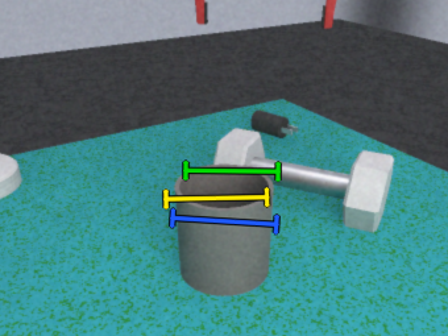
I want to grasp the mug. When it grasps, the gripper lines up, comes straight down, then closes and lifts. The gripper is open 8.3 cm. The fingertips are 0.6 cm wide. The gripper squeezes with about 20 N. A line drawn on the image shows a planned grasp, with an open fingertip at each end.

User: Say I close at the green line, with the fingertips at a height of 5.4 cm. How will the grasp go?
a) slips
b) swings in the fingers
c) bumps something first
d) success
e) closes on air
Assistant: e
